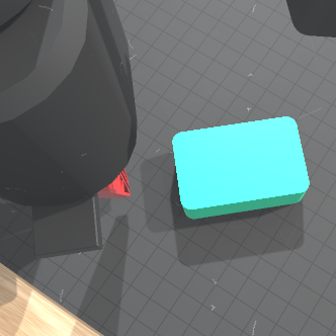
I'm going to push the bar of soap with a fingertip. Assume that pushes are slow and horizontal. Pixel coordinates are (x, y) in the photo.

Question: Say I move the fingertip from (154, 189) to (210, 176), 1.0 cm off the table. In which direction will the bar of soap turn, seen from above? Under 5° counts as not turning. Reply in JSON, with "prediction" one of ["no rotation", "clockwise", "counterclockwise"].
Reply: {"prediction": "no rotation"}
